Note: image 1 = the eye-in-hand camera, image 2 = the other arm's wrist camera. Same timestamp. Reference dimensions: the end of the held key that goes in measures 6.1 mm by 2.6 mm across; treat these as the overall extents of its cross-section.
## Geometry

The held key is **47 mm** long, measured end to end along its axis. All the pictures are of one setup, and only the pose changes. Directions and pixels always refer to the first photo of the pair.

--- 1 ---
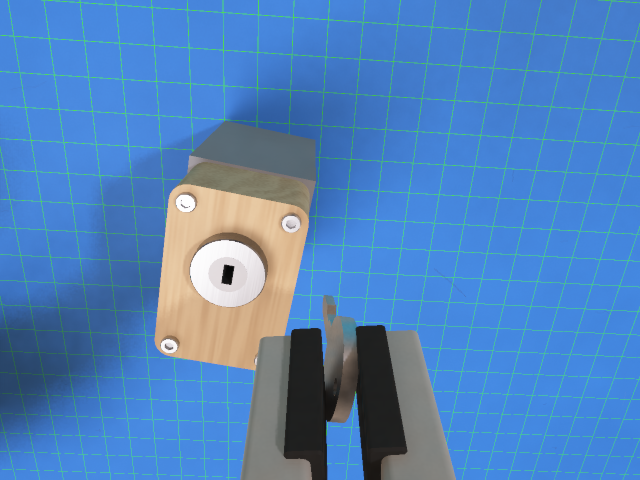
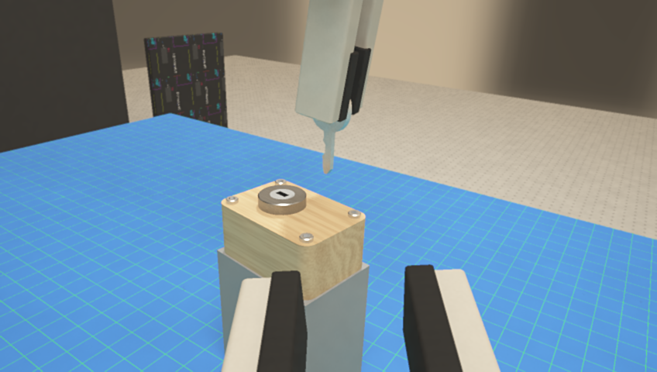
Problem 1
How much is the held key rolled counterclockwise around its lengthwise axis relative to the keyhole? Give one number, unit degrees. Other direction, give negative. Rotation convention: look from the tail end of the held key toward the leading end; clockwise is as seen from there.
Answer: 2
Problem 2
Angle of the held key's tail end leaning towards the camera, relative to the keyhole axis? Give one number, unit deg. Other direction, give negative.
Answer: 1
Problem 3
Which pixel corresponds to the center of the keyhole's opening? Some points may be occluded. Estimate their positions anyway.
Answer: (227, 274)

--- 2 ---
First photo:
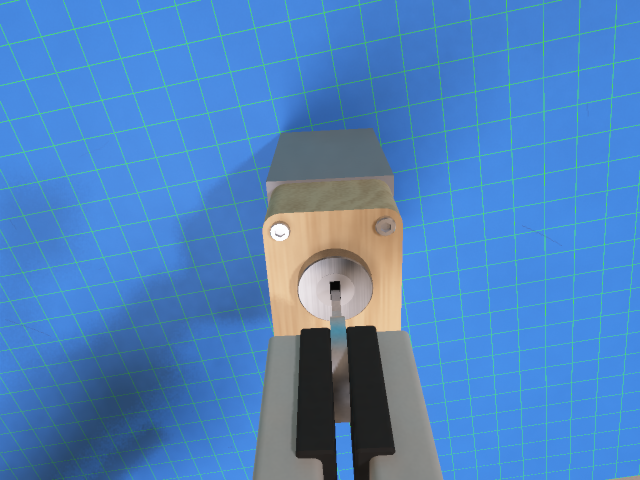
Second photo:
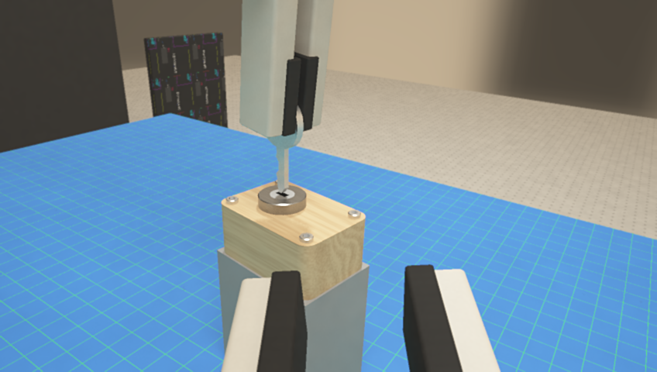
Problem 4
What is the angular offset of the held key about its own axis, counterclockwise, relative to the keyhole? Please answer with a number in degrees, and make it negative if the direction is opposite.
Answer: 0
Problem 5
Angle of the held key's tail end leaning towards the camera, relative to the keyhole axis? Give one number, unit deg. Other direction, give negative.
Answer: 0
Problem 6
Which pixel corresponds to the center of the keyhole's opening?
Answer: (335, 290)

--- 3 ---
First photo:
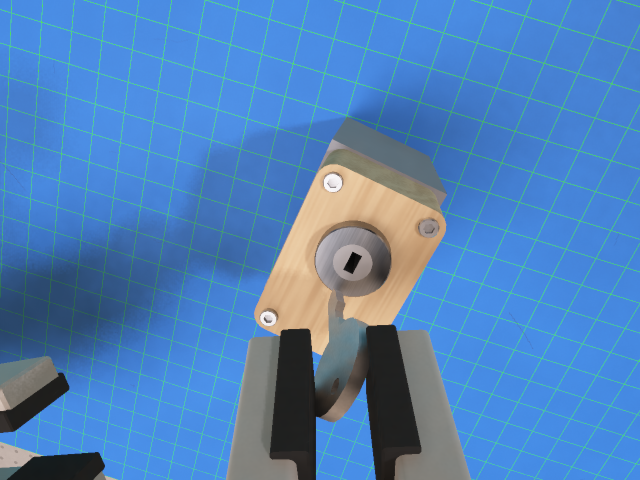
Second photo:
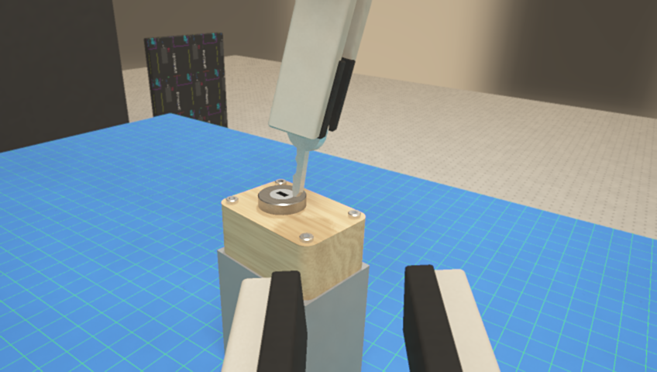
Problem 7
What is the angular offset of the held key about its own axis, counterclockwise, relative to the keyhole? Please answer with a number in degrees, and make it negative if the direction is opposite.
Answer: -3
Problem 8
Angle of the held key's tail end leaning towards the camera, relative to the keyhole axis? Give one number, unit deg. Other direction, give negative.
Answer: -4
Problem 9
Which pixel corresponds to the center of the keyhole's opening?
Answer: (352, 262)
